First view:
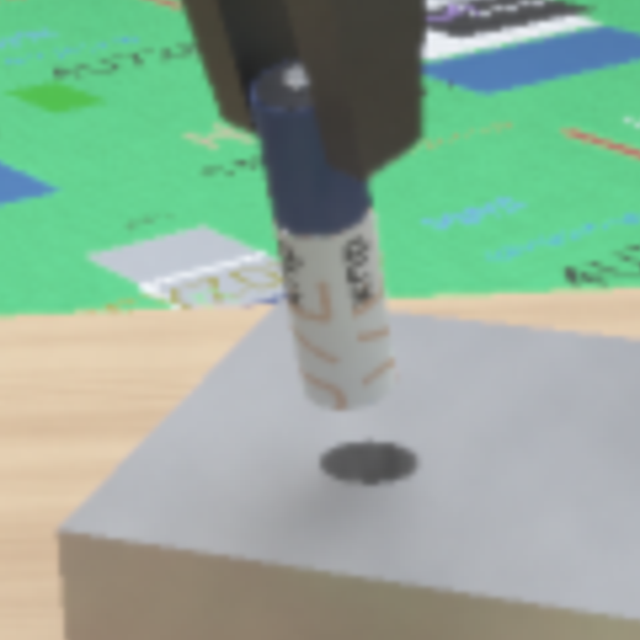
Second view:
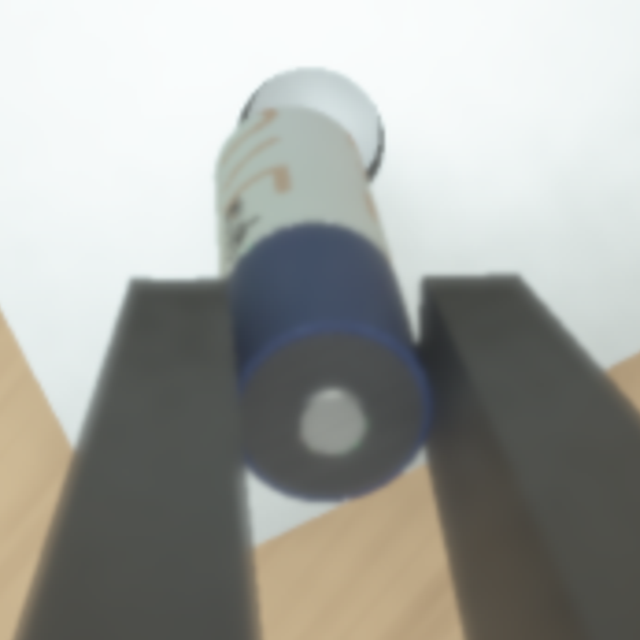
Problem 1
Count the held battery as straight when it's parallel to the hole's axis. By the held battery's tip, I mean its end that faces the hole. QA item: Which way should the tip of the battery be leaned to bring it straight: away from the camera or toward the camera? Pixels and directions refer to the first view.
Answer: The tip should be leaned 15° toward the camera.

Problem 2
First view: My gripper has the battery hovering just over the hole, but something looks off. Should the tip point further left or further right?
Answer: Further left.

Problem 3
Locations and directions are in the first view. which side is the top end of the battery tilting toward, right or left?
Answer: left

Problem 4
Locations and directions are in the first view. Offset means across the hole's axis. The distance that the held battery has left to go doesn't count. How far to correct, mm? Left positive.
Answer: -3 mm

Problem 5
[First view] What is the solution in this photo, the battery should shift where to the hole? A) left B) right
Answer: B

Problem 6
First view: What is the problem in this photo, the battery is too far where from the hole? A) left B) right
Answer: A
